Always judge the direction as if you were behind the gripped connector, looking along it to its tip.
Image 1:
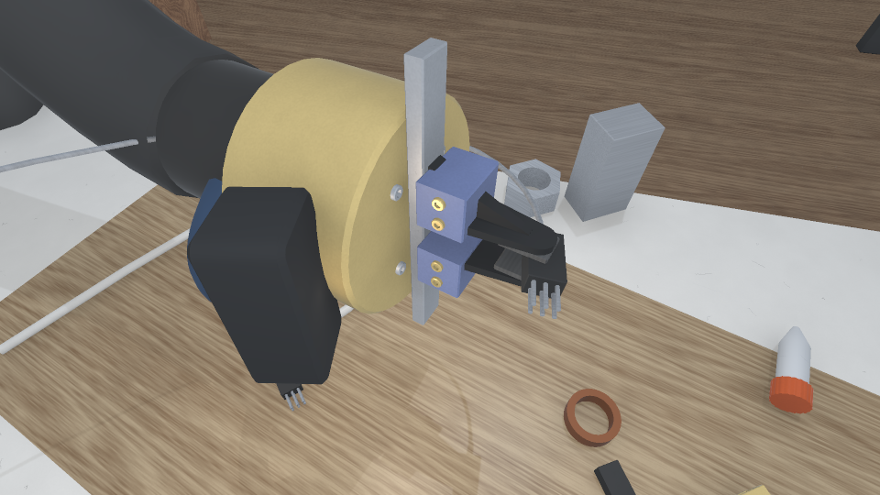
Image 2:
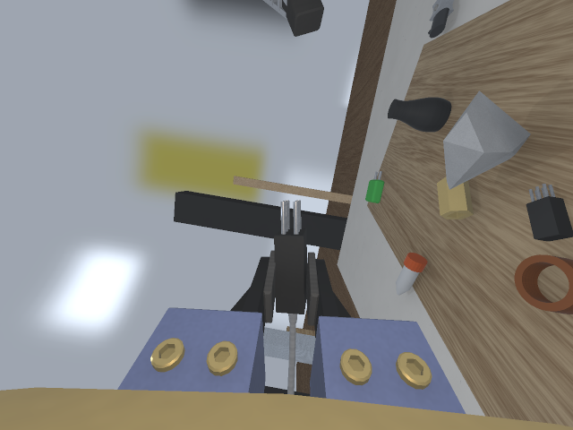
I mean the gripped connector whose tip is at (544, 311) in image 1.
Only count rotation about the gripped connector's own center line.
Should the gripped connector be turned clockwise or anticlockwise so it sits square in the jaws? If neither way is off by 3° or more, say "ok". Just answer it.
clockwise
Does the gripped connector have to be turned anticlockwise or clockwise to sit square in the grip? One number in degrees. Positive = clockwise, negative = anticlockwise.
7
